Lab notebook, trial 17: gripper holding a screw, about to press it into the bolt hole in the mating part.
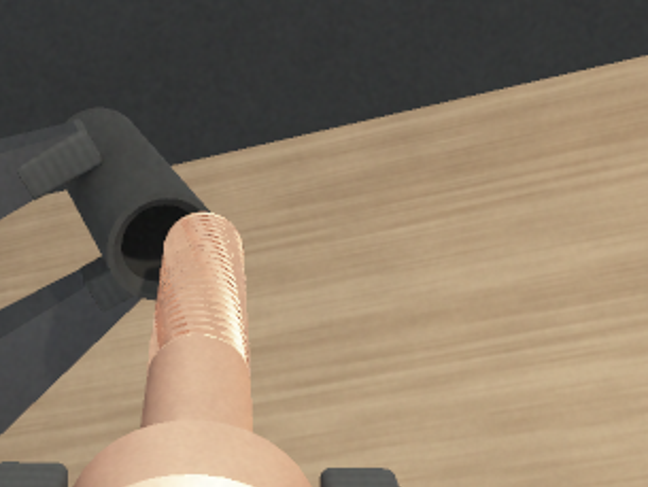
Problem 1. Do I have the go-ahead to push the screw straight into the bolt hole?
Not yet. Swing the screw's tail end 18° right, pivoting on its leading end. Move the screw 7 mm left. Then slide it straight in.
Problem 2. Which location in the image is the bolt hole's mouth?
(164, 247)
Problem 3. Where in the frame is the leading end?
(203, 247)
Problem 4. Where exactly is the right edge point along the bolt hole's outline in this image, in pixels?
(203, 242)
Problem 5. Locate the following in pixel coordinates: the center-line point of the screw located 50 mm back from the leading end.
(198, 371)
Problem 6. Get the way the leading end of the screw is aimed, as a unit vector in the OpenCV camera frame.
[0.01, -0.34, 0.94]
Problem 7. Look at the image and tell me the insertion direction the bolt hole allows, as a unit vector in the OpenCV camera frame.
[-0.29, -0.33, 0.90]
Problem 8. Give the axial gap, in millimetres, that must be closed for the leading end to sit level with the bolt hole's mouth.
2 mm
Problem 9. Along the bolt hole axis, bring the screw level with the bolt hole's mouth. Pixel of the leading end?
(200, 243)
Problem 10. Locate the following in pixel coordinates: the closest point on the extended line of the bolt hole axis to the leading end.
(167, 251)
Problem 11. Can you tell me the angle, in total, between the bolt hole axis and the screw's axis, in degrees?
18°
